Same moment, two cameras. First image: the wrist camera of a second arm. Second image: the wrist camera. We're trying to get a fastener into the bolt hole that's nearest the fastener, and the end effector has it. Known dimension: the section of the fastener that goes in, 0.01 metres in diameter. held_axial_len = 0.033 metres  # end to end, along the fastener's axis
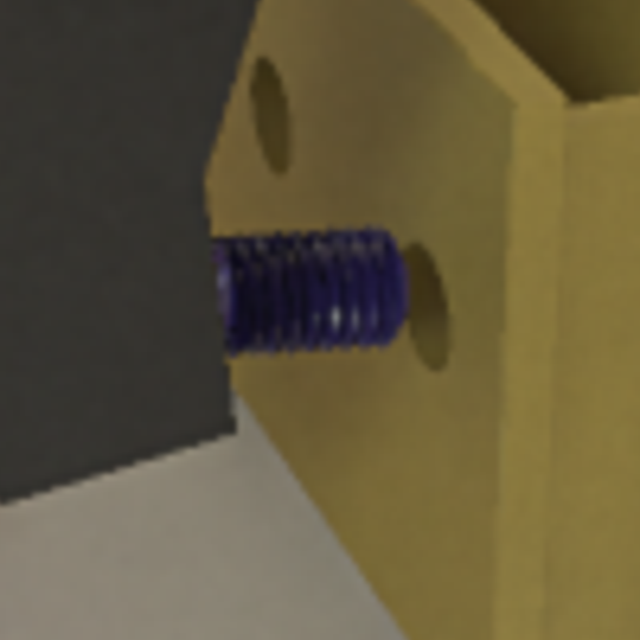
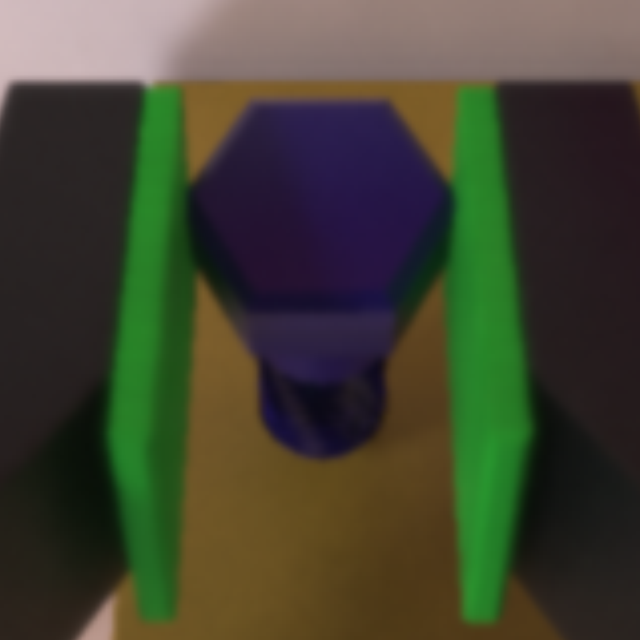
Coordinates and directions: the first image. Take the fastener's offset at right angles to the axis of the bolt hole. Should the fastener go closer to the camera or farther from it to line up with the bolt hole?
Farther

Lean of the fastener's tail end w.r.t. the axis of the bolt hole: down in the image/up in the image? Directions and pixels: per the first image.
up

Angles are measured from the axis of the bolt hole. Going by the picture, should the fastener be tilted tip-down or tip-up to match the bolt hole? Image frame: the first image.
tip-up

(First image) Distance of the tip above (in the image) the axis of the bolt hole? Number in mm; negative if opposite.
2.3

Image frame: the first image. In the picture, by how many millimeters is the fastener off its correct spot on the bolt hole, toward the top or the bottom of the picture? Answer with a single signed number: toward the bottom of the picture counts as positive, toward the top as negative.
-2.3 mm

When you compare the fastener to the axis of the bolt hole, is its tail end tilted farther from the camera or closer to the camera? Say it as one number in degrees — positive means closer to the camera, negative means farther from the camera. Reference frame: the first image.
4

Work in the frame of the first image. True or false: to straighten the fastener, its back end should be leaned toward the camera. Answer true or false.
false
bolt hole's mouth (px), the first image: [425, 307]
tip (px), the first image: [384, 286]
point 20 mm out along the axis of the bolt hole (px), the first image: [193, 352]
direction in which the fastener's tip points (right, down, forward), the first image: [0.93, -0.11, 0.35]
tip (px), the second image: [322, 405]
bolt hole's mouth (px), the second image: [323, 400]
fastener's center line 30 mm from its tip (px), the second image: [320, 220]
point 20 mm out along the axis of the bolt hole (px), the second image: [322, 257]
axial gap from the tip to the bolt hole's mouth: 3.6 mm
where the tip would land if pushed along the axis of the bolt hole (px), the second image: [323, 428]
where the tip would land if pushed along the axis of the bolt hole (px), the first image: [425, 278]
